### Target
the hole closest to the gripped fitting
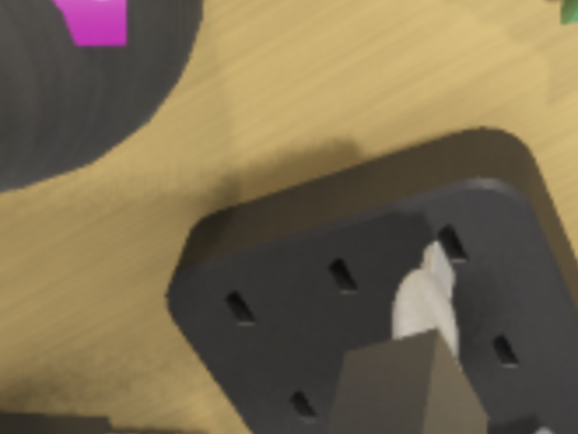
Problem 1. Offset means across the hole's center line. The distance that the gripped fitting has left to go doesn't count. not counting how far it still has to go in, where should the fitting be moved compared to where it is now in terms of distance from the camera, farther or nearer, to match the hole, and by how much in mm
farther, 3.5 mm
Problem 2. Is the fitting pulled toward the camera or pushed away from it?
pulled
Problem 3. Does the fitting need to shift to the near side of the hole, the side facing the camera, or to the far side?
far
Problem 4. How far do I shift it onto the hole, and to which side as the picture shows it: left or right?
1.9 mm to the right
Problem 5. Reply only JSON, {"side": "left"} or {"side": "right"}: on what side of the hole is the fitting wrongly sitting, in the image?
{"side": "left"}
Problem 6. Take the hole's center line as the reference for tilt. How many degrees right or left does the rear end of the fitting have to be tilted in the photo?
2° right.
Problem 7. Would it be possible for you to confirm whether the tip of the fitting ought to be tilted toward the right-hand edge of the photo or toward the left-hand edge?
It ought to be tilted toward the left-hand edge.
